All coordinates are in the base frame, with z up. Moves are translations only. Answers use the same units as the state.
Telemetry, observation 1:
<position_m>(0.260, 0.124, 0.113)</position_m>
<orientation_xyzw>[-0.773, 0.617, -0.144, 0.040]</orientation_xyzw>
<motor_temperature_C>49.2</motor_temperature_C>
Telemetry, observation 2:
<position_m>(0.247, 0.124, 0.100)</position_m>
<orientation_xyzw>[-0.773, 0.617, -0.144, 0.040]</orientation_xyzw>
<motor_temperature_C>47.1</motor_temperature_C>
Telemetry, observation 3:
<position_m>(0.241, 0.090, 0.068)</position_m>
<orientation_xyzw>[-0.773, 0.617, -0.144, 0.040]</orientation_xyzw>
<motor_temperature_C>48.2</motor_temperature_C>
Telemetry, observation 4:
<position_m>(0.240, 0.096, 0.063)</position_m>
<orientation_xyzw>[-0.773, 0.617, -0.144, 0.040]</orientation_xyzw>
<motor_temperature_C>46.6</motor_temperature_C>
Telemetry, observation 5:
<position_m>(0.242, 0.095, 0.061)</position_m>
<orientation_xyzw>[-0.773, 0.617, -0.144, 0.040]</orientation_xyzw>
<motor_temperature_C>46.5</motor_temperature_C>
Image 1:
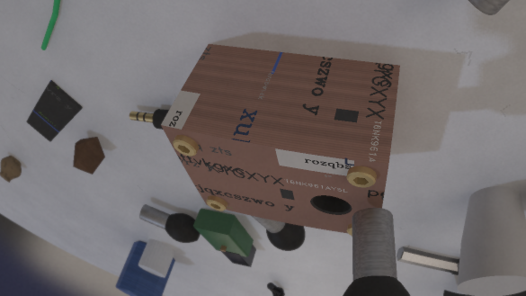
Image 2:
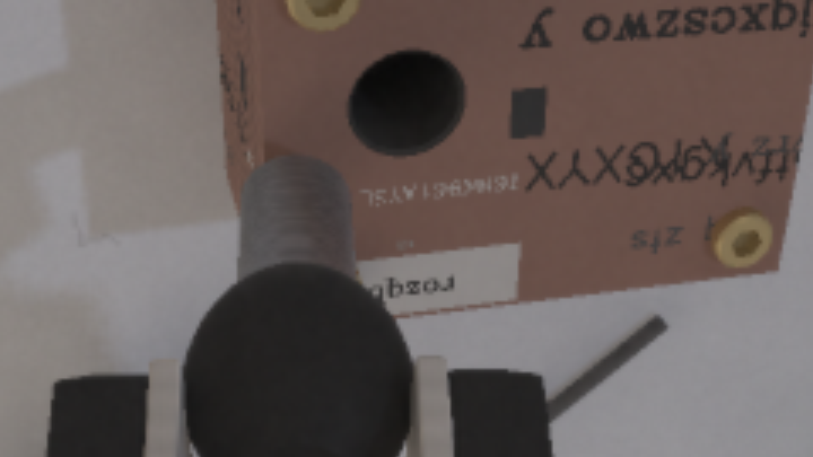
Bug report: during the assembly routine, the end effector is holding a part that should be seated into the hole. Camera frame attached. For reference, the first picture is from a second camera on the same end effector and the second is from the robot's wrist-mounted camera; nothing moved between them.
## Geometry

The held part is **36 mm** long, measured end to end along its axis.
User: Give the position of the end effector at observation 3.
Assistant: (0.241, 0.090, 0.068)

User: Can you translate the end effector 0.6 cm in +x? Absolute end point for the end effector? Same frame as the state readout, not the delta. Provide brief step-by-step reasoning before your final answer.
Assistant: Now at (0.242, 0.095, 0.061)
Move by (0.006, 0.000, 0.000)
x: 0.242 + 0.006 = 0.248
y: 0.095 + 0.000 = 0.095
z: 0.061 + 0.000 = 0.061
=> (0.248, 0.095, 0.061)

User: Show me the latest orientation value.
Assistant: [-0.773, 0.617, -0.144, 0.040]

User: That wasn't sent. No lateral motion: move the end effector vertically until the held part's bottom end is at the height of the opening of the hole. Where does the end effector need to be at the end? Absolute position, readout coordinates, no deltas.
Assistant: (0.242, 0.095, 0.057)
